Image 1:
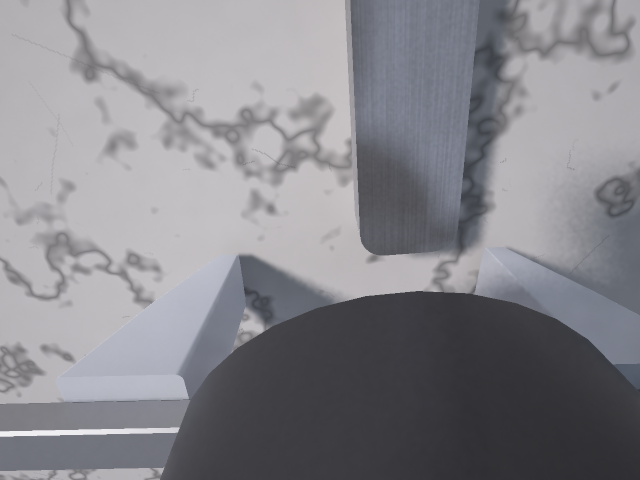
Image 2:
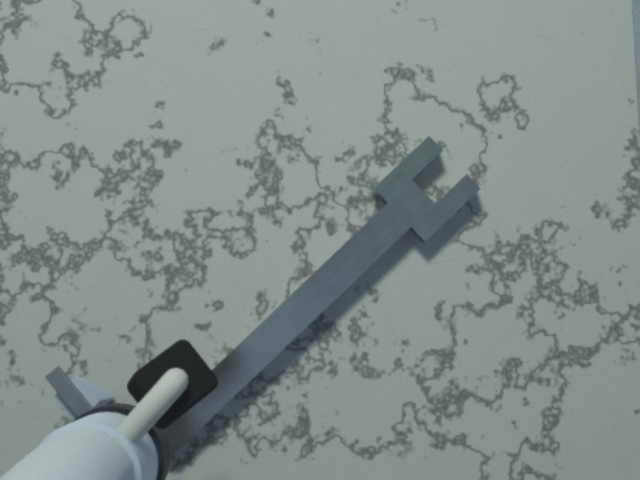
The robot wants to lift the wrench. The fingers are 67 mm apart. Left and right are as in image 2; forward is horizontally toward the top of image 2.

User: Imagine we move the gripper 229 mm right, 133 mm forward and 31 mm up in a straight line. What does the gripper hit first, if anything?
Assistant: Nothing
